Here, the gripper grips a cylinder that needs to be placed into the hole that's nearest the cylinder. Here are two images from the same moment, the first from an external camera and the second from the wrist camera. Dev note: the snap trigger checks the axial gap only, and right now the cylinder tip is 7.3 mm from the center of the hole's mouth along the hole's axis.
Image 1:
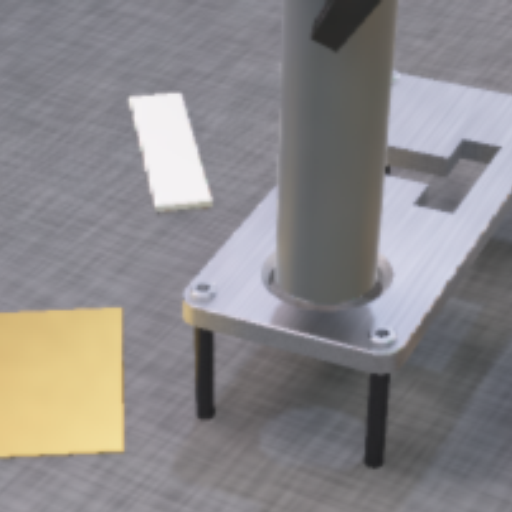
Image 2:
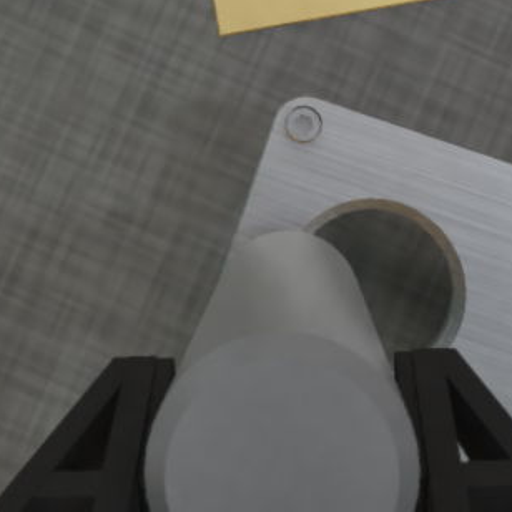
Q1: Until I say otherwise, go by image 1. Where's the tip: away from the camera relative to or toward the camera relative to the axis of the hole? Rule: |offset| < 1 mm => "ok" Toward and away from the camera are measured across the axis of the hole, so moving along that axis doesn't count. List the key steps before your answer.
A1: Tip at x=325, y=281, hole at x=327, y=273
Gap along the axis ≈ 7.3 mm
Pushed straight in, it lands at x=324, y=306
Its miss has a component of 33.4 px toward the camera
Scale that way ≈ 2.26 px/mm
Offset = 33.4 / 2.26 = 14.8 mm
Final answer: Toward

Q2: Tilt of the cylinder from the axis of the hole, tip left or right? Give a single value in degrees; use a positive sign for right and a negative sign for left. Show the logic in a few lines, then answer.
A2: Tip at x=325, y=281
50 mm back along its center line: x=335, y=89
If it were straight, that would be at x=333, y=92
The difference has a component of 2.2 px right
At about 4.52 px/mm, that's 2.2 / 4.52 = 0.5 mm
Its back end leans asin(0.5 / 50) = 1° that way, so its tip points left
Final answer: -1

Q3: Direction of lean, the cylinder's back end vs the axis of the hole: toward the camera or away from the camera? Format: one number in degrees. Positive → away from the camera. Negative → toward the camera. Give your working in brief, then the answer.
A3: If it were straight, the cylinder would be seen about 56° from end-on
It's seen about 58° from end-on
Its back end leans 58 - 56 = 2° away from the camera, so its tip points toward the camera
Final answer: 2
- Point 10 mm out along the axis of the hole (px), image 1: x=328, y=239
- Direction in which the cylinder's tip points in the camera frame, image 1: [0.04, 0.73, 0.68]
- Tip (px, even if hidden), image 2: x=288, y=301
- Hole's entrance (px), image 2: x=372, y=292
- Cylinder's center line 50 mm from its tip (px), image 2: x=286, y=361
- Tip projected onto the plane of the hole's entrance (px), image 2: x=289, y=295

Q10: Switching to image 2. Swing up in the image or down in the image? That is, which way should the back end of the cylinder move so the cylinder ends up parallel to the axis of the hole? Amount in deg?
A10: 0 degrees

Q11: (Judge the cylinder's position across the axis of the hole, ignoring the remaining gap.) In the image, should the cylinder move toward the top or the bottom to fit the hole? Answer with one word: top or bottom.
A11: top
